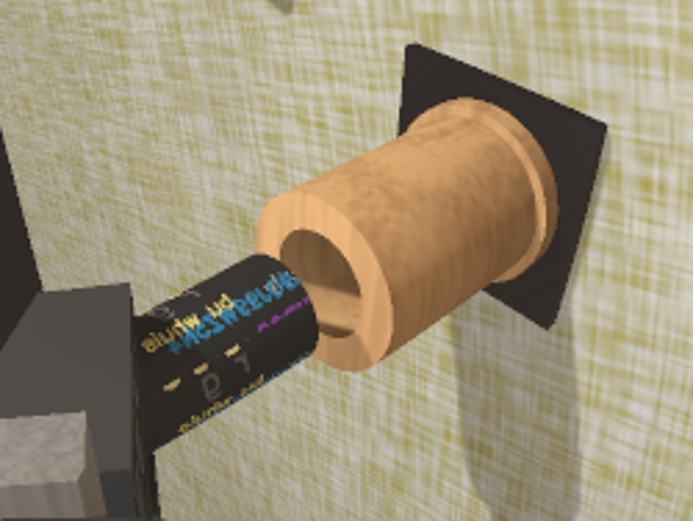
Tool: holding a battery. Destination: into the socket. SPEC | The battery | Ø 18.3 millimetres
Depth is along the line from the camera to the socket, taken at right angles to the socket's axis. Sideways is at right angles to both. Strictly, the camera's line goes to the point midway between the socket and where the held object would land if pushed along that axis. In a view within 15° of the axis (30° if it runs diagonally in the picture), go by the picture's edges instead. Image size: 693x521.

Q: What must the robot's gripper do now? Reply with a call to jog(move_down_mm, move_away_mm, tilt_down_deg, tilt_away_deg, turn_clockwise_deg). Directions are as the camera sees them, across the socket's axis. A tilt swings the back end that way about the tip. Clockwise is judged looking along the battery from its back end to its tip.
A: jog(0.1, 0.2, -1, -1, 0)
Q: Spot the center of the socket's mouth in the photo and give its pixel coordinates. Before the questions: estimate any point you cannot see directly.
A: (319, 284)
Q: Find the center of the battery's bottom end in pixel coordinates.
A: (280, 305)
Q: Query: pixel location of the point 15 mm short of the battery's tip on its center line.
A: (204, 349)
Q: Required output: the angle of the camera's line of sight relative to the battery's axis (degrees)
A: 59
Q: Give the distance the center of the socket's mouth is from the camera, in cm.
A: 13.7 cm
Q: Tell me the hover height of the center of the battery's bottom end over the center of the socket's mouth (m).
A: 0.0086
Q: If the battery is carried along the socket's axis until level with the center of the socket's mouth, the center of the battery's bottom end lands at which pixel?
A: (319, 283)
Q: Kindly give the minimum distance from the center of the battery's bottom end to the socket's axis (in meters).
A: 0.0002
